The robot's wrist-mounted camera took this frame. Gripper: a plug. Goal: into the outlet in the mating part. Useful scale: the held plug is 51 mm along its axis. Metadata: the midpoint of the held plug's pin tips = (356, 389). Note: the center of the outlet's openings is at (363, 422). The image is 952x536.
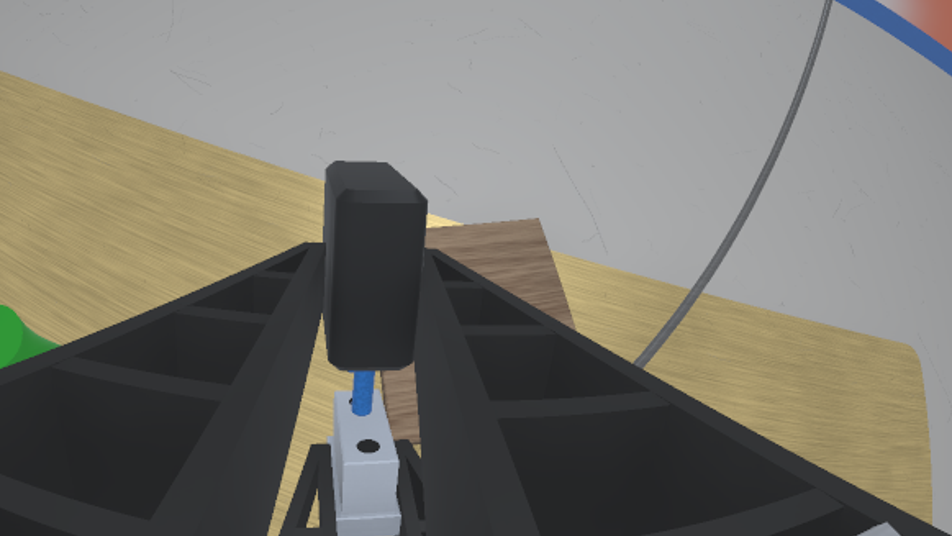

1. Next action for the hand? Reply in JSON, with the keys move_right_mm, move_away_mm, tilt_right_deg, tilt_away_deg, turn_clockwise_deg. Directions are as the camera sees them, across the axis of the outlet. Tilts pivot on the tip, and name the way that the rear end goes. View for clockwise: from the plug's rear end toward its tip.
{"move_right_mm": 1.9, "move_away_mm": 1.1, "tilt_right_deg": -2, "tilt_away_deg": -1, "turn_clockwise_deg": 0}

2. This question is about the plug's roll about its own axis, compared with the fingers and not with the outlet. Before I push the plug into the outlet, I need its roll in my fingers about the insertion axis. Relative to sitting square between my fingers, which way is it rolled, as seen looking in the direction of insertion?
Counterclockwise

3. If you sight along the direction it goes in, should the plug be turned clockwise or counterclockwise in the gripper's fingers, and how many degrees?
Clockwise, 8 degrees

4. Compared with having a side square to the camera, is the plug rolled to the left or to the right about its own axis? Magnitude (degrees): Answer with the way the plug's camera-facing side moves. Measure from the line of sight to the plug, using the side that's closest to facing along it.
Right, 8 deg
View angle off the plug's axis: 58 deg
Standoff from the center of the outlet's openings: 10 mm
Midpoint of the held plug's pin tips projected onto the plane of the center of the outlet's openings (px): (355, 425)
